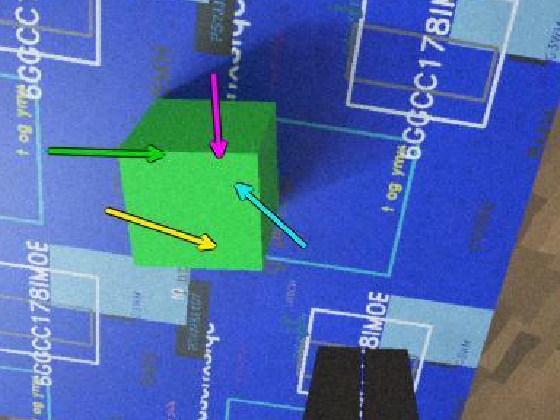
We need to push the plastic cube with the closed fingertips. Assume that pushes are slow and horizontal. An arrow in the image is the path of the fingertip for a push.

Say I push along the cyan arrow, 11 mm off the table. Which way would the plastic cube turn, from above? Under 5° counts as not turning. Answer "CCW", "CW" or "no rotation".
no rotation
